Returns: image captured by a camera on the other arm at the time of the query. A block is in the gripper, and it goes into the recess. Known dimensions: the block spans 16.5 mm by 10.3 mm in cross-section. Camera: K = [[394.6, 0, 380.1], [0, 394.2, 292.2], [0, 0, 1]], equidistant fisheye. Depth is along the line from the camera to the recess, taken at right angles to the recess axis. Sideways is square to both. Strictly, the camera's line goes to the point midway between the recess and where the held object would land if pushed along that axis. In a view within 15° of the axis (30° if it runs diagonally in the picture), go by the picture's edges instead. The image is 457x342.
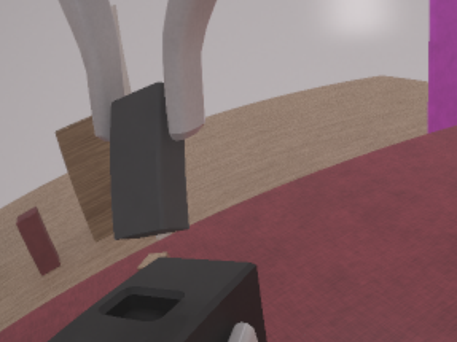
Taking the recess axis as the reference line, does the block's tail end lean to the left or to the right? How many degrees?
Right, 6°

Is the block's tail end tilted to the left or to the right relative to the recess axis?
Right

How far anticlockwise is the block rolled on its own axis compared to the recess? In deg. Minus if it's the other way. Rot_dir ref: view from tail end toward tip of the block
-1

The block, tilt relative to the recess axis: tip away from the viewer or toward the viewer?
Toward

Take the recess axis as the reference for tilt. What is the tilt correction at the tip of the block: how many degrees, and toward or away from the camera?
19° away from the camera
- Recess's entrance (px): [140, 302]
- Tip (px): [151, 234]
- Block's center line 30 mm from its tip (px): [146, 107]
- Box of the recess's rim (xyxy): [100, 288, 182, 318]
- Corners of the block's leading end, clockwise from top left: [111, 240], [163, 229], [192, 228], [140, 238]
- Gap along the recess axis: 14 mm
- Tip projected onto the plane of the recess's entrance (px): [163, 291]
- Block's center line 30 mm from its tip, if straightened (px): [134, 99]
